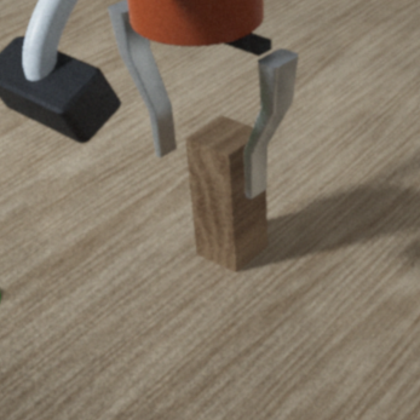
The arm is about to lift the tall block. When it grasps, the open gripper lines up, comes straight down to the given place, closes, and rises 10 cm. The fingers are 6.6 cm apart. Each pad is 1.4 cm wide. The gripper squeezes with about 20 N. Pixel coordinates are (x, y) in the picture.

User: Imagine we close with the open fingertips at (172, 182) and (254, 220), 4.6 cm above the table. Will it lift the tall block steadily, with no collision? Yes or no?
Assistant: Yes
